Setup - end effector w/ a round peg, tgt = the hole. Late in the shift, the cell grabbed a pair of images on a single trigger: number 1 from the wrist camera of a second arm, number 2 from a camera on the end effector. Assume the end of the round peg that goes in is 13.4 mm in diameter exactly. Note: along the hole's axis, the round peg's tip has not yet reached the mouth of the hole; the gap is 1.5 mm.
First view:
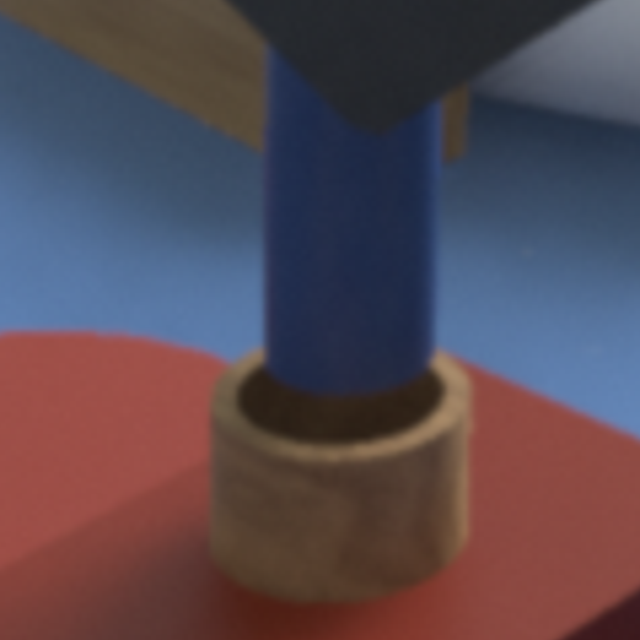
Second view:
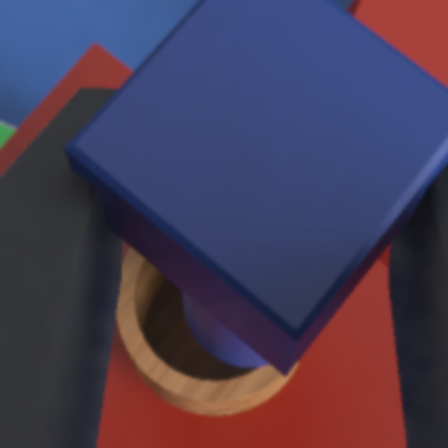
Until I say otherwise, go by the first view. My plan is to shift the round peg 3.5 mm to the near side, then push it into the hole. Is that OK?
Yes. It's already straight, so go ahead.
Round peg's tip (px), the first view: (349, 351)
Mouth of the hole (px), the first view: (341, 393)
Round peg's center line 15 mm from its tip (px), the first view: (352, 168)
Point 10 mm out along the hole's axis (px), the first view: (343, 271)
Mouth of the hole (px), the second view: (215, 297)
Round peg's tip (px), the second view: (251, 296)
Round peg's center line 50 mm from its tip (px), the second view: (271, 148)
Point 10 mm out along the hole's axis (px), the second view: (214, 276)
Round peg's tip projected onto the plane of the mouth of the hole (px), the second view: (251, 299)
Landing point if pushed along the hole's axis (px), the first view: (349, 370)
